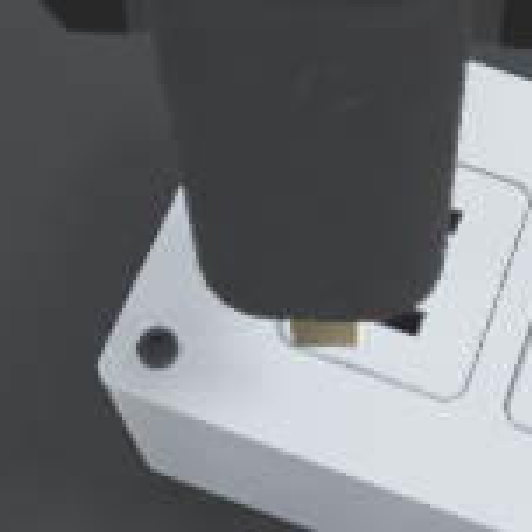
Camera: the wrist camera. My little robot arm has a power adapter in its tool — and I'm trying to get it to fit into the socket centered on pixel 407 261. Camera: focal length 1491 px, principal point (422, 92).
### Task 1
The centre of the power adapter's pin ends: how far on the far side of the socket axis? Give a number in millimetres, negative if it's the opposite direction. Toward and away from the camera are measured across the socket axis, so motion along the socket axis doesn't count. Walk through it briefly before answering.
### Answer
Leading end at (328, 281), socket at (407, 261)
Gap along the axis ≈ 15.2 mm
Pushed straight in, it lands at (330, 328)
Its miss has a component of 69.2 px nearer to the camera
Scale that way ≈ 8.65 px/mm
Offset = 69.2 / 8.65 = 8.0 mm
Answer: -8.0
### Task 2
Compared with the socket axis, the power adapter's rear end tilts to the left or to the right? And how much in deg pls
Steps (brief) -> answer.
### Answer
Leading end at (328, 281)
30 mm back along its center line: (323, 127)
If it were straight, that would be at (324, 158)
The difference has a component of 2.7 px to the left
At about 12.15 px/mm, that's 2.7 / 12.15 = 0.2 mm
Its rear end leans asin(0.2 / 30) = 0° that way
Answer: 0°
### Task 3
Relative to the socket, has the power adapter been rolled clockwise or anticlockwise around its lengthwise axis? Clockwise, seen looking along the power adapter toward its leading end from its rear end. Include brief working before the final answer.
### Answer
Across its leading end, its midline runs from (297, 280) to (360, 282)
Matched to the socket, that would run from (299, 271) to (358, 291)
So it's rolled about 18° anticlockwise
Answer: Anticlockwise
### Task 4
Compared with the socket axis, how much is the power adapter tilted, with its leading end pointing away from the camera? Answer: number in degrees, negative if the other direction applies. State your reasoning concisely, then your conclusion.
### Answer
Leading end at (328, 281)
30 mm back along its center line: (323, 127)
If it were straight, that would be at (324, 158)
The difference has a component of 31.7 px further from the camera
At about 11.02 px/mm, that's 31.7 / 11.02 = 2.9 mm
Its rear end leans asin(2.9 / 30) = 6° that way, so its leading end points nearer to the camera
Answer: -6
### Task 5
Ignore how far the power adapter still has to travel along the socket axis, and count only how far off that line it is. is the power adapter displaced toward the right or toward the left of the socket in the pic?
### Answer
toward the left
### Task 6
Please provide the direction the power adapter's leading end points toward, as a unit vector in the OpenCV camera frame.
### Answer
[-0.04, 0.53, 0.84]
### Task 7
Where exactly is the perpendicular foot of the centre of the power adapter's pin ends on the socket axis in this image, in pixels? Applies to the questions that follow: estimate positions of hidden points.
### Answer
(412, 209)
